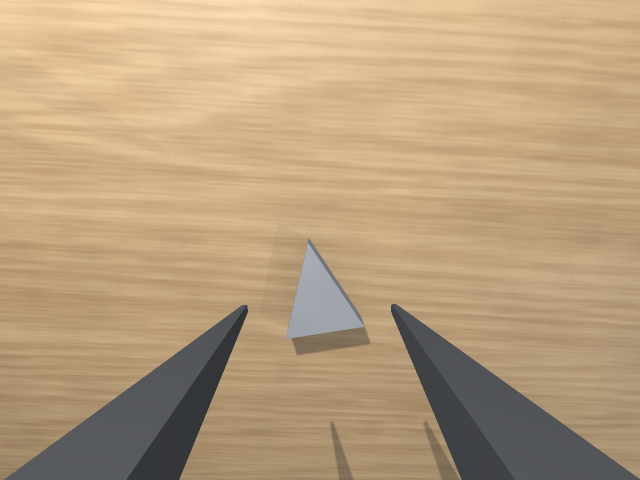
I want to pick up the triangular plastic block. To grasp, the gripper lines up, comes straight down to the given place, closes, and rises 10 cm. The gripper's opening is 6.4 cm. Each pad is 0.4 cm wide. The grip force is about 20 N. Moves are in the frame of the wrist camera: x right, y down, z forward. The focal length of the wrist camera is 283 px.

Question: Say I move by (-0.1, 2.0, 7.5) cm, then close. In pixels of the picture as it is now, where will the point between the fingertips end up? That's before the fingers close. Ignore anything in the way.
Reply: (318, 311)

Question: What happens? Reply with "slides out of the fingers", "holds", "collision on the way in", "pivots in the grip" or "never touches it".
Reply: never touches it
